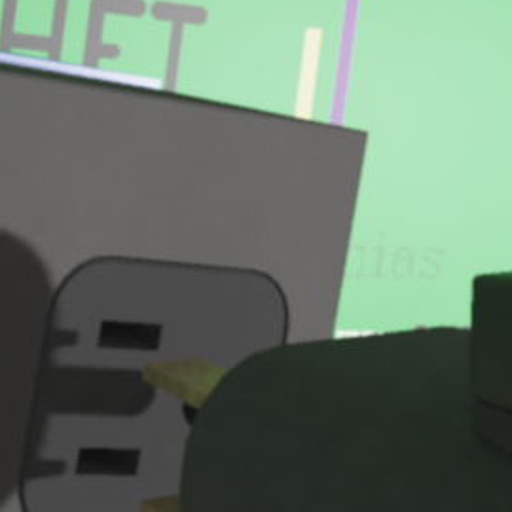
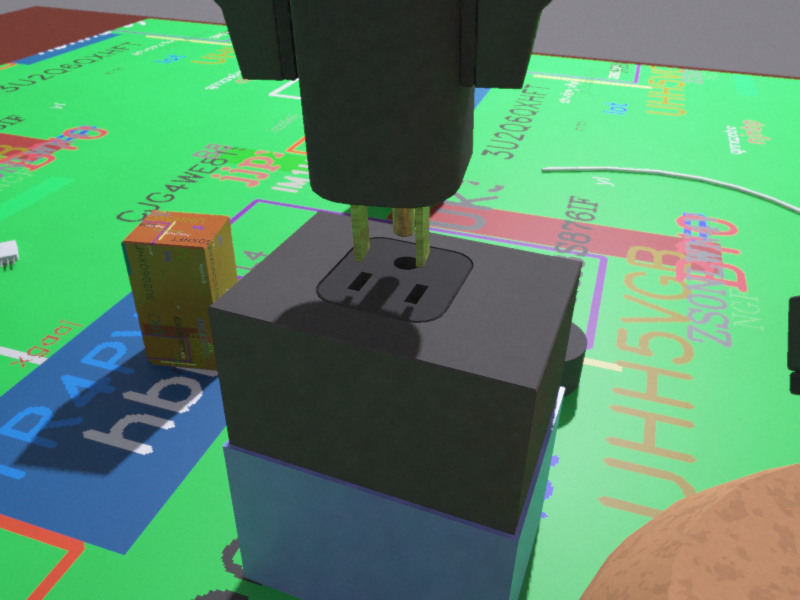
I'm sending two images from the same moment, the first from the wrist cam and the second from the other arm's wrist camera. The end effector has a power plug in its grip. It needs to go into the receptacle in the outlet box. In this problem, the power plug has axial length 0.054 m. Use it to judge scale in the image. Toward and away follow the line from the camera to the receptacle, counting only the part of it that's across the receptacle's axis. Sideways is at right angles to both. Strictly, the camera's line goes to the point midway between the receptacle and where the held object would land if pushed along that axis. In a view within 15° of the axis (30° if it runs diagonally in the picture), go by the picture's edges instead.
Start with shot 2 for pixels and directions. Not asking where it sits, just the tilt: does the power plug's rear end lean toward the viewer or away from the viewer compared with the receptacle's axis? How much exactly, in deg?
0 degrees

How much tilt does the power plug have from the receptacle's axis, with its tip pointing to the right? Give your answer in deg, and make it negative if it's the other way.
3

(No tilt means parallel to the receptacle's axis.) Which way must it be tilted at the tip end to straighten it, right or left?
left

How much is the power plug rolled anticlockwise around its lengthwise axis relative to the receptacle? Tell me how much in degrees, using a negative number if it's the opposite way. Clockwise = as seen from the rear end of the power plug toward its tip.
9

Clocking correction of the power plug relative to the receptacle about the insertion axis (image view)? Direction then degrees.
CW 9 deg

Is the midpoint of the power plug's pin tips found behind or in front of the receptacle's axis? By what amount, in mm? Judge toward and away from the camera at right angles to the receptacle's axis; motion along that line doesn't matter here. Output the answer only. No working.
Behind, 0.4 mm
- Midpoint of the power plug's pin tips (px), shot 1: [211, 428]
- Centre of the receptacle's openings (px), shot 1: [160, 400]
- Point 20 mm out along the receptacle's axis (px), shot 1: [310, 488]
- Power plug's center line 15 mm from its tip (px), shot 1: [331, 492]
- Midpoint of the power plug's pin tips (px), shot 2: [398, 245]
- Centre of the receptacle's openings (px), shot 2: [397, 275]
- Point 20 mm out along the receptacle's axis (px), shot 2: [398, 189]
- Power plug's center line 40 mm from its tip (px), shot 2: [390, 49]
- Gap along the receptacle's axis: 7.1 mm
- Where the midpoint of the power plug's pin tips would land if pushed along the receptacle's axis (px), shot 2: [397, 274]
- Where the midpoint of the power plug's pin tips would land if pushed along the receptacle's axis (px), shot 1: [163, 400]

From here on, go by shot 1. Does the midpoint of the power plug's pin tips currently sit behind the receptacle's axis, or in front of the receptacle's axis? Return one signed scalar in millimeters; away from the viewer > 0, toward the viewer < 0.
0.4
